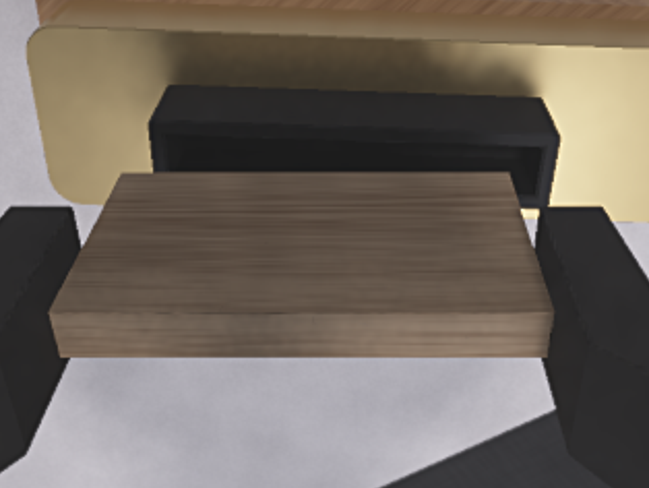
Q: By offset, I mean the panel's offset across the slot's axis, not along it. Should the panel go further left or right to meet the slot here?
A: right

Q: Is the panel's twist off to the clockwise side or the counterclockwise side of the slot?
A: counterclockwise

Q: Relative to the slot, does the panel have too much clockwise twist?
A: No.

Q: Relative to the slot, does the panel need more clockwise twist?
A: Yes.
